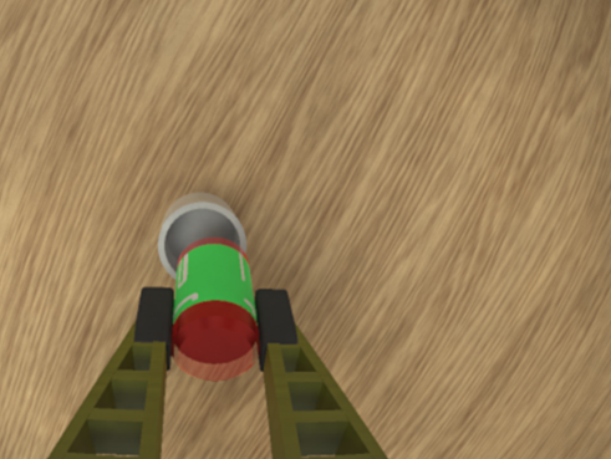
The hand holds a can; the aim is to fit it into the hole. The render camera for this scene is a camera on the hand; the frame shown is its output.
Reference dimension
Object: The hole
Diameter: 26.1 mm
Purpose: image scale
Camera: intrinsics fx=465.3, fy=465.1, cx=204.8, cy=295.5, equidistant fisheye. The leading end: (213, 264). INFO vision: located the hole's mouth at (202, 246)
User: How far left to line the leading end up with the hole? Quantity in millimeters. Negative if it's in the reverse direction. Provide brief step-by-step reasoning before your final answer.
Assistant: Leading end at (213, 264), hole at (202, 246)
Gap along the axis ≈ 13.6 mm
Pushed straight in, it lands at (210, 254)
Its miss has a component of 8.5 px right
Scale that way ≈ 2.92 px/mm
Offset = 8.5 / 2.92 = 2.9 mm
=> +2.9
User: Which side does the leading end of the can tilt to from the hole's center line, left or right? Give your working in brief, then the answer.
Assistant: Leading end at (213, 264)
30 mm back along its center line: (214, 327)
If it were straight, that would be at (219, 295)
The difference has a component of 4.0 px left
At about 3.86 px/mm, that's 4.0 / 3.86 = 1.0 mm
Its back end leans asin(1.0 / 30) = 2° that way, so its leading end points right
=> Right
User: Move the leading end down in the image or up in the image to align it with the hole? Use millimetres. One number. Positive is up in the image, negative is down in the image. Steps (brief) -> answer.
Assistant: Leading end at (213, 264), hole at (202, 246)
Gap along the axis ≈ 13.6 mm
Pushed straight in, it lands at (210, 254)
Its miss has a component of 8.3 px down in the image
Scale that way ≈ 2.84 px/mm
Offset = 8.3 / 2.84 = 2.9 mm
=> +2.9
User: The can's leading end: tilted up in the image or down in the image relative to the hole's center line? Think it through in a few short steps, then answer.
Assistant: Leading end at (213, 264)
30 mm back along its center line: (214, 327)
If it were straight, that would be at (219, 295)
The difference has a component of 33.8 px down in the image
At about 3.61 px/mm, that's 33.8 / 3.61 = 9.4 mm
Its back end leans asin(9.4 / 30) = 18° that way, so its leading end points up in the image
=> Up
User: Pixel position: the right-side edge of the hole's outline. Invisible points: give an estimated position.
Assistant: (240, 245)
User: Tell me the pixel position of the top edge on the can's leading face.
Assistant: (213, 239)
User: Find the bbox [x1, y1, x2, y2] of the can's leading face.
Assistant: [184, 239, 241, 288]
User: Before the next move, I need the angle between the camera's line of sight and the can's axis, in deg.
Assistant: 33
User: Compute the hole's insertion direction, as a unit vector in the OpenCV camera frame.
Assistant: [-0.04, -0.33, 0.94]
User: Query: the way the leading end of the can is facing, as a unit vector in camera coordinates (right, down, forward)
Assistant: [0.00, -0.60, 0.80]
